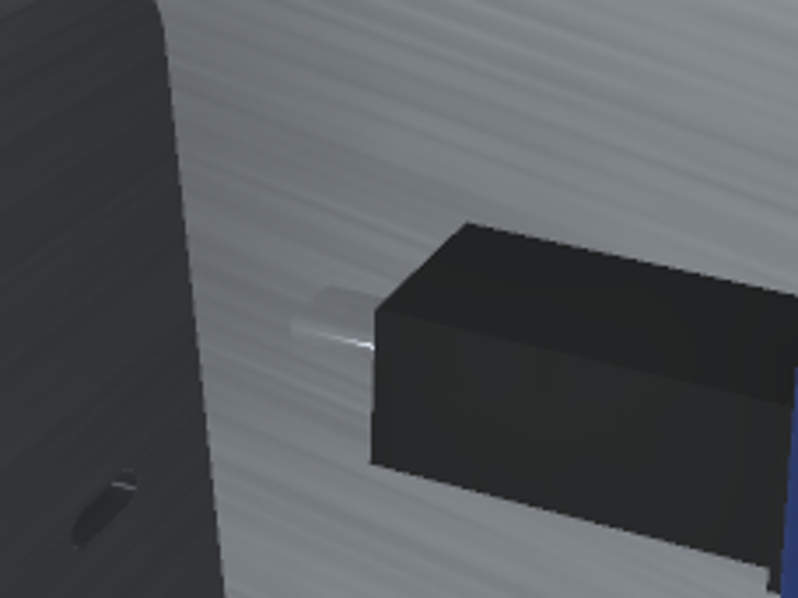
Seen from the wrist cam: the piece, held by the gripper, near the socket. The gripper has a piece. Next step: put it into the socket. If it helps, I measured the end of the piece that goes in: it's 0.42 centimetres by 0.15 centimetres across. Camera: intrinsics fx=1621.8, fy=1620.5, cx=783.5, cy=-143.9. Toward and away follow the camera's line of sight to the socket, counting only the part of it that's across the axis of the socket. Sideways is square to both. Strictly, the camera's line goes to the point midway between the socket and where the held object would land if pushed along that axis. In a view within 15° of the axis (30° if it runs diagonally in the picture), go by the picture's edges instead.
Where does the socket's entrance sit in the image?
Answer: (106, 508)

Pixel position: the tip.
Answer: (311, 311)

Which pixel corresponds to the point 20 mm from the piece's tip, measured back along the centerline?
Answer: (690, 403)

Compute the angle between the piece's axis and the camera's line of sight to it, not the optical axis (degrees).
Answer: 64°

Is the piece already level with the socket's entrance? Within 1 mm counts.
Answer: No

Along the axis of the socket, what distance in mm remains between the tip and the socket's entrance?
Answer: 7.9 mm

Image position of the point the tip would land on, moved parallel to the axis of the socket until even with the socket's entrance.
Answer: (177, 284)

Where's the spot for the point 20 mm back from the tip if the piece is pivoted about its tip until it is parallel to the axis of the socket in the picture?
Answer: (685, 388)

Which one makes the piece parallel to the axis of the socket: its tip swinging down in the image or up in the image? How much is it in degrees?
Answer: Down, 1°

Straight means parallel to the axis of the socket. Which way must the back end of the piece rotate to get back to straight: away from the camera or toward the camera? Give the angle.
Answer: Toward the camera, 4°

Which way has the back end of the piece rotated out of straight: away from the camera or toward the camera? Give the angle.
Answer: Away from the camera, 4°
